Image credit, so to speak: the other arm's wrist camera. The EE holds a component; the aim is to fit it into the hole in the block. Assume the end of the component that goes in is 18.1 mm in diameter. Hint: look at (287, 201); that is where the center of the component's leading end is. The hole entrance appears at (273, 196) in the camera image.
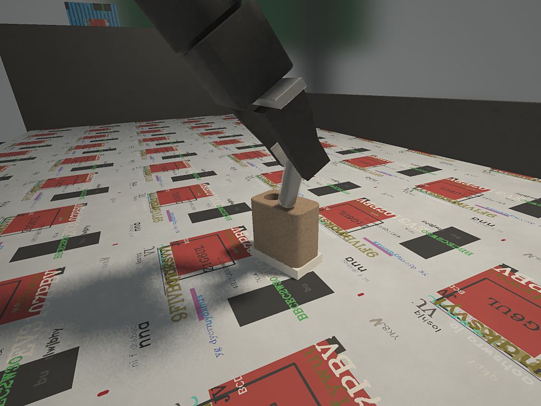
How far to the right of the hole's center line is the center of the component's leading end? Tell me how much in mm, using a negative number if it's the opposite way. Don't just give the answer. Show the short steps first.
Lower end at (287, 201), hole at (273, 196)
Gap along the axis ≈ 5.6 mm
Pushed straight in, it lands at (287, 206)
Its miss has a component of 14.0 px to the right
Scale that way ≈ 1.0 px/mm
Offset = 14.0 / 1.0 = 14.0 mm
So: 14.0
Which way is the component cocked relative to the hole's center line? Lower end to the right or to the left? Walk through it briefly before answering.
Lower end at (287, 201)
30 mm back along its center line: (292, 178)
If it were straight, that would be at (286, 171)
The difference has a component of 5.0 px to the right
At about 1.13 px/mm, that's 5.0 / 1.13 = 4.4 mm
Its rear end leans asin(4.4 / 30) = 8° that way, so its lower end points to the left
So: left
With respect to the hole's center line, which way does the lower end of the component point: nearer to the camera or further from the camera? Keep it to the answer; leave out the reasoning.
further
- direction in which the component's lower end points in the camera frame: [-0.11, 0.67, 0.73]
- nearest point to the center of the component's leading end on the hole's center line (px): (272, 191)
